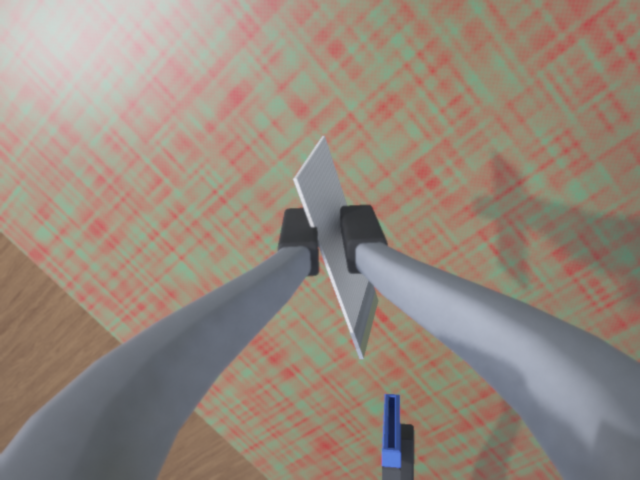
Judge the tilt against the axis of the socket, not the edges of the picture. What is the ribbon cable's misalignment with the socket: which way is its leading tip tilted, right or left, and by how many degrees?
Right, 14 degrees
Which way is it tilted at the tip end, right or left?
right
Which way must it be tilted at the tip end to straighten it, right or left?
left
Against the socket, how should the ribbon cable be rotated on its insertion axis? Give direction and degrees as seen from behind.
Anticlockwise 10°
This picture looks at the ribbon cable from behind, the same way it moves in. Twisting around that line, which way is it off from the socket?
Clockwise.
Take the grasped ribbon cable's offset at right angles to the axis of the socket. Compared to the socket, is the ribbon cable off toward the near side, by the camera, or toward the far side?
Toward the far side, 3.9 mm.
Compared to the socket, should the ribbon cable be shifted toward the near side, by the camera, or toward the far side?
Toward the near side, 3.9 mm.
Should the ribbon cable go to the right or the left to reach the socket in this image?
The right
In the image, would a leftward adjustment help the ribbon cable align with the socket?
No
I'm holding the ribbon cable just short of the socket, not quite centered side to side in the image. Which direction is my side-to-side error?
Leftward.
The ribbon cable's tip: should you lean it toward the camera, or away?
toward
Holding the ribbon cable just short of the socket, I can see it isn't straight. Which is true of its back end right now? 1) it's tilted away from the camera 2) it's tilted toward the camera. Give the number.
2
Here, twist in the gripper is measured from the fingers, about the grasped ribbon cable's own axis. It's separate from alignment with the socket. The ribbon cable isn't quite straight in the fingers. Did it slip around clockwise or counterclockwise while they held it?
It slipped around clockwise, 17 degrees.
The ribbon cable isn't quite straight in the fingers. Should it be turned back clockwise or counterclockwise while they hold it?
It should be turned back counterclockwise, 17 degrees.
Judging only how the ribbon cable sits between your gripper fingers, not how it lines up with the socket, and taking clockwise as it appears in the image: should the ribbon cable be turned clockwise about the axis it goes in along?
No
